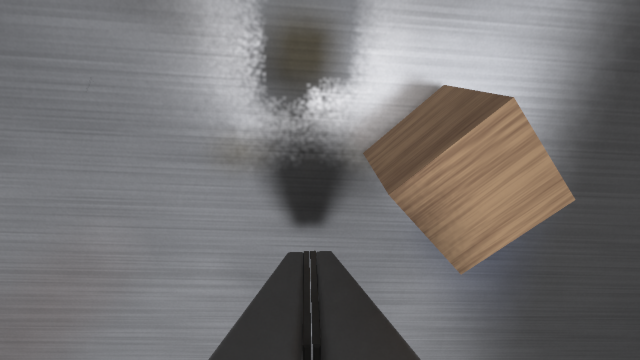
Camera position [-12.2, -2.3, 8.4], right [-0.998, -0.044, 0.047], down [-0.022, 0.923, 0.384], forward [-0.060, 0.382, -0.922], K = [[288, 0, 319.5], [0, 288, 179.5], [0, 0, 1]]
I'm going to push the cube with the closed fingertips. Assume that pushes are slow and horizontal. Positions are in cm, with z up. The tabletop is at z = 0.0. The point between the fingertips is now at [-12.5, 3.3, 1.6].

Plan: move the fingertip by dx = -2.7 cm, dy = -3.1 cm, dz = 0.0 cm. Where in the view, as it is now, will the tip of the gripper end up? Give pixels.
[418, 170]

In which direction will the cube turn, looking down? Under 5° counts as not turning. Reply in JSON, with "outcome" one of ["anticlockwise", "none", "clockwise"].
{"outcome": "clockwise"}
